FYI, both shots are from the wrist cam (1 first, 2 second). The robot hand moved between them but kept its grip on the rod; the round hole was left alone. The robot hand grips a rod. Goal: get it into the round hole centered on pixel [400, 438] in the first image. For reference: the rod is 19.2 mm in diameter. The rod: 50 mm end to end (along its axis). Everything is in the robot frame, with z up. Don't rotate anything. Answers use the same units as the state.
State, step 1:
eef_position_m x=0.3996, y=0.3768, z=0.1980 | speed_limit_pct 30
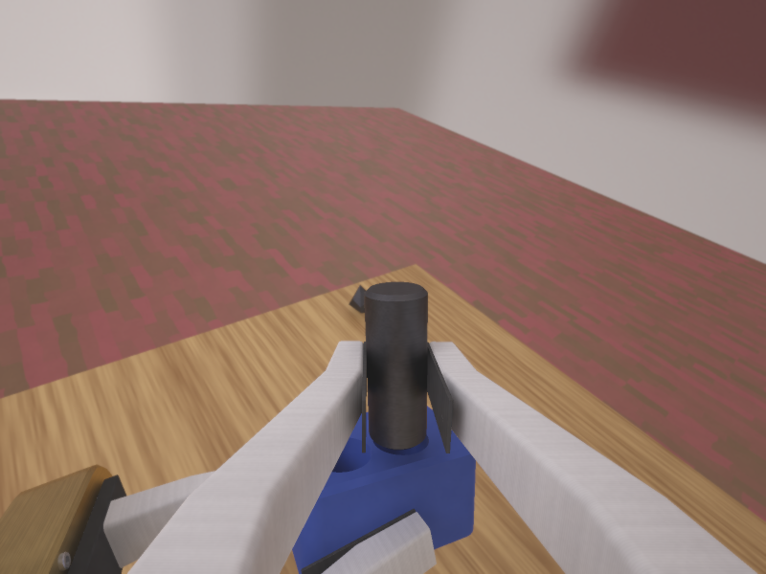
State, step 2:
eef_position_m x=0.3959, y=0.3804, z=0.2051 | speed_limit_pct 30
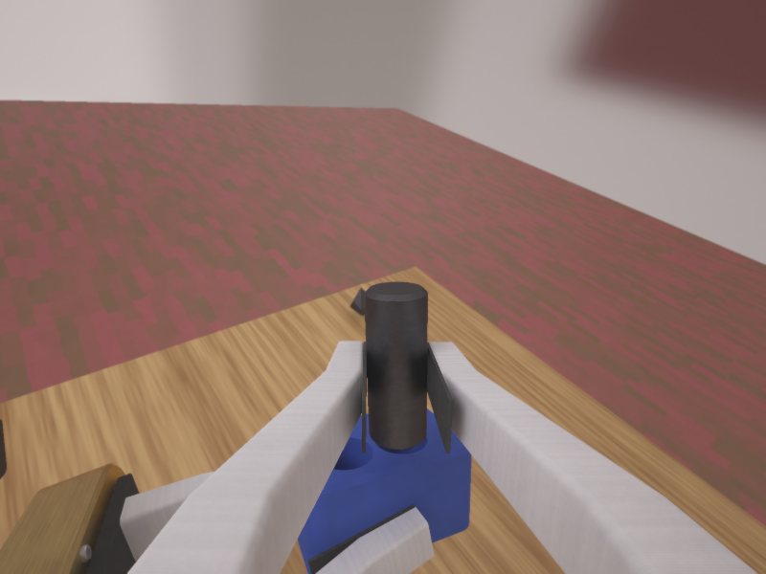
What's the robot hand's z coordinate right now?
0.2051 m
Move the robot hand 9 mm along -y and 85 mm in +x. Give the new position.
x=0.4809, y=0.3714, z=0.2051
